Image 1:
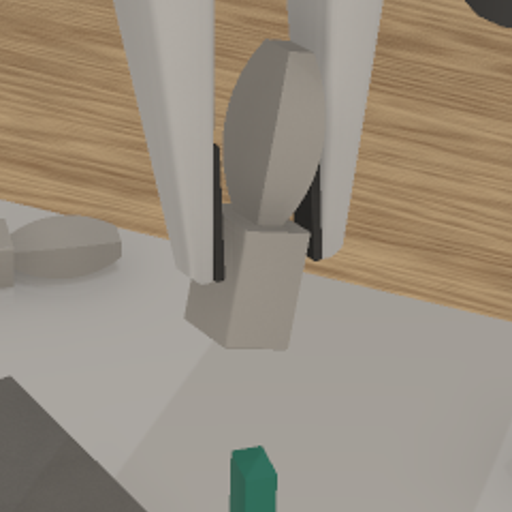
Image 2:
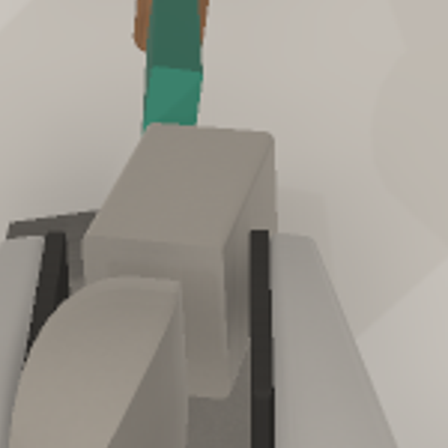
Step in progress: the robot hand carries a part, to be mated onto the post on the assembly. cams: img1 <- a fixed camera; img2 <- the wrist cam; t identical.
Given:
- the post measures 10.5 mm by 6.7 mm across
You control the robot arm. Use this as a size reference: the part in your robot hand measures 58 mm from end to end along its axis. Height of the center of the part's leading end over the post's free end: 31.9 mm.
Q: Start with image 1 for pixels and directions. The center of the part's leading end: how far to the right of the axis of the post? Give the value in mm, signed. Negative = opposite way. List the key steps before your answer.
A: Leading end at (235, 334), post at (254, 463)
Gap along the axis ≈ 31.9 mm
Pushed straight on, it lands at (231, 467)
Its miss has a component of 22.4 px to the left
Scale that way ≈ 5.0 px/mm
Offset = 22.4 / 5.0 = 4.5 mm
=> -4.5
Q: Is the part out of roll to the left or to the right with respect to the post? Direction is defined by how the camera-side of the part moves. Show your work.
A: Across its leading end, its midline runs from (203, 333) to (267, 334)
Matched to the post, that would run from (200, 331) to (269, 336)
So it's rolled about 9° to the right
=> right
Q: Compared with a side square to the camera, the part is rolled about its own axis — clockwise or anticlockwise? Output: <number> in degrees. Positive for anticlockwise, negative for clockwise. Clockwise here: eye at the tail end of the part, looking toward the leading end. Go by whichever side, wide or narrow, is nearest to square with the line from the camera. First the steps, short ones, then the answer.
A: Across its leading end, its midline runs from (203, 333) to (267, 334)
Square to the camera, that would run from (198, 327) to (272, 341)
So it's rolled about 31° anticlockwise
=> 31
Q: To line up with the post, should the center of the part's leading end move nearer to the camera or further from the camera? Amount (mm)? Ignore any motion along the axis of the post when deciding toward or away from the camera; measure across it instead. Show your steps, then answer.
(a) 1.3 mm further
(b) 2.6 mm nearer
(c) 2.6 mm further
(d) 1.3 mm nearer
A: Image 1: leading end at (235, 334), post at (254, 463)
Image 2: leading end at (214, 197), post at (172, 108)
Let g be the gap along the axis, d the offset away from image 1's camera, and s the offset to the right in image 1
s ≈ -4.5 mm
In image 1 it looks 24.7 mm out along the axis: 0.8 g + 0.6 d = 24.7
In image 2 it looks 10.0 mm out along the axis: 0.29 g + 0.86 d - 0.42 s = 10.0
Solving: g = 31.9 mm, d = -1.3 mm
=> a
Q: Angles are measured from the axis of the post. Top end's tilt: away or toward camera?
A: away
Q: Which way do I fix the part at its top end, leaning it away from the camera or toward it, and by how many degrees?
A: Toward the camera, 18°
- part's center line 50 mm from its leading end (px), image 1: (282, 85)
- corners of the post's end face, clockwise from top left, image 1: (230, 450), (262, 445), (278, 475), (246, 481)
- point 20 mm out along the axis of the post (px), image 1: (257, 381)
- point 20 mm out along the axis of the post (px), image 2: (172, 157)
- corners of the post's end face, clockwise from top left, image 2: (151, 65), (203, 72), (192, 150), (141, 143)
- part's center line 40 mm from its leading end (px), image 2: (107, 421)
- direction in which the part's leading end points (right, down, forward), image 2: [0.22, -0.43, 0.88]
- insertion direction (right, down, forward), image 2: [-0.05, -0.25, 0.97]
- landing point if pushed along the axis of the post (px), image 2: (208, 112)
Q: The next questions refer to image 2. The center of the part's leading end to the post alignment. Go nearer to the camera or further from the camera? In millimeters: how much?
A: nearer, 0.8 mm
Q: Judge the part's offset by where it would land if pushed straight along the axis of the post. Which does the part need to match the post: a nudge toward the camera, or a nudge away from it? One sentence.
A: It needs a nudge toward the camera.
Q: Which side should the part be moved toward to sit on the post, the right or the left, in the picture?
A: left
